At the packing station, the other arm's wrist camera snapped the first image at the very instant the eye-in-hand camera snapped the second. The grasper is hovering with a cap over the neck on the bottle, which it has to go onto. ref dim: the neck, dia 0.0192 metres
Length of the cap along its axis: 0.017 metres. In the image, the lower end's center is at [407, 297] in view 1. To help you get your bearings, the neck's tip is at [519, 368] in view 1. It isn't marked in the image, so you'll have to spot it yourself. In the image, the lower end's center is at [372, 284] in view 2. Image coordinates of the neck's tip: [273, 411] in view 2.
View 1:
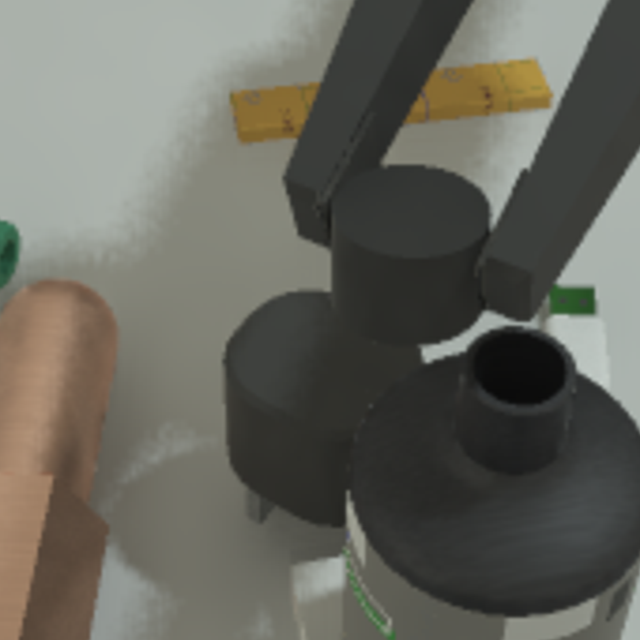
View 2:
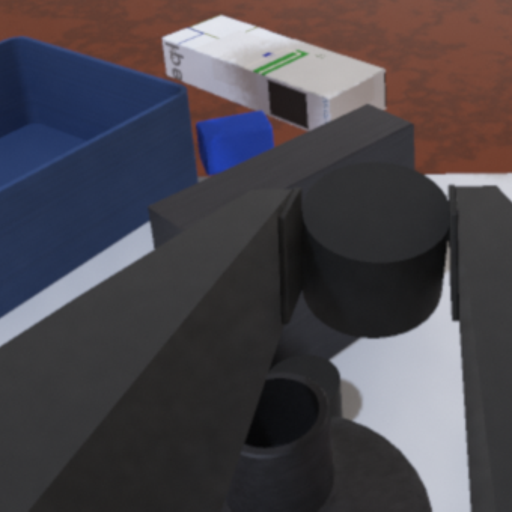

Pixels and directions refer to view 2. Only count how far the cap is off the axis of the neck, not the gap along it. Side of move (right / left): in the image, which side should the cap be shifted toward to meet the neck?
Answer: Left
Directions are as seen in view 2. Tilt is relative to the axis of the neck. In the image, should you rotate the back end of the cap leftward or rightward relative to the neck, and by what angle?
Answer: Leftward, 3°
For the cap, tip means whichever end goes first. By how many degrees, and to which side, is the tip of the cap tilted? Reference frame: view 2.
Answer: 3° to the left
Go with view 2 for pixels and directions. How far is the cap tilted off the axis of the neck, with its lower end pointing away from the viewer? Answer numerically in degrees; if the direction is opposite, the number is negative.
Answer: 8
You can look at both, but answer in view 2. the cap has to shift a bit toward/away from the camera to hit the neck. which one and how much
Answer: toward, 7.6 mm
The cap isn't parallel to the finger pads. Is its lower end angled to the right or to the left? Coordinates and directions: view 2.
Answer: Left
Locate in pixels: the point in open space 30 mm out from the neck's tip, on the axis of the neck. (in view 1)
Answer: [539, 243]
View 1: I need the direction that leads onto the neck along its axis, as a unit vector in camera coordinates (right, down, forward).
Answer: [-0.02, 0.72, 0.69]
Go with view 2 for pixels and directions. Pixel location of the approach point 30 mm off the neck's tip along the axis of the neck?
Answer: [259, 268]
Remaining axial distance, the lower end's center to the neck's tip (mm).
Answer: 18.8 mm
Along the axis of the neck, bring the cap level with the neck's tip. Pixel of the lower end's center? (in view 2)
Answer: [375, 368]
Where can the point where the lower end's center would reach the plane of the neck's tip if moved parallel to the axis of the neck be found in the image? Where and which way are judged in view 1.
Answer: [401, 373]
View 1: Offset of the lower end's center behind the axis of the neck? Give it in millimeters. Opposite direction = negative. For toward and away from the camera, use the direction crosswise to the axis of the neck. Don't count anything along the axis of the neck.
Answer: -4.4
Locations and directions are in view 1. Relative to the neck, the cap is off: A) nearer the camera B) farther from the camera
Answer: A
